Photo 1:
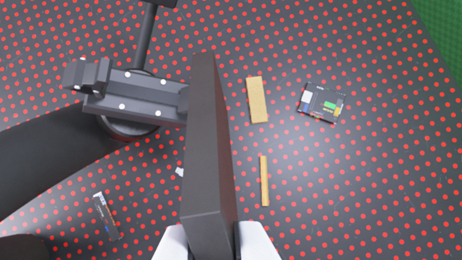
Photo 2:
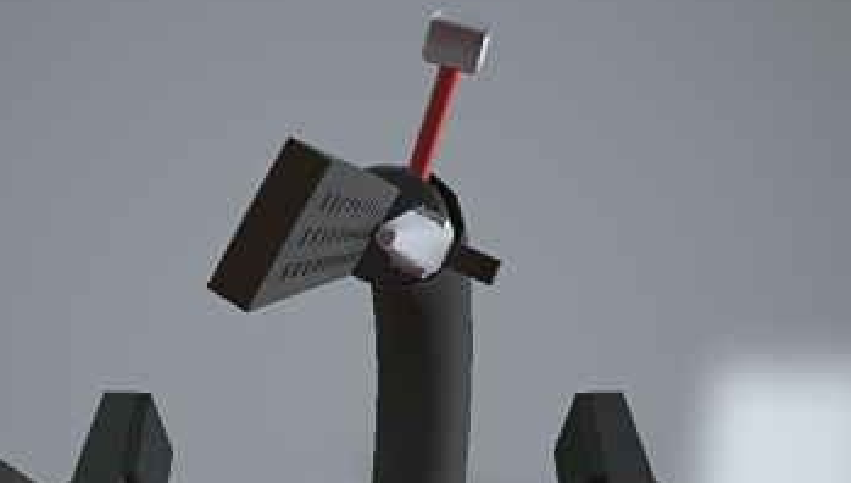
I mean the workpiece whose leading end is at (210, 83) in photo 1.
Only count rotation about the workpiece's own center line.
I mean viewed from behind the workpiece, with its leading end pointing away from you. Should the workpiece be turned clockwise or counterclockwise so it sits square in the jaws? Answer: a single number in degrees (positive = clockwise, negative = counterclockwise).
+9
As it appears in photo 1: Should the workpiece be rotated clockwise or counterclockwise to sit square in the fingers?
clockwise
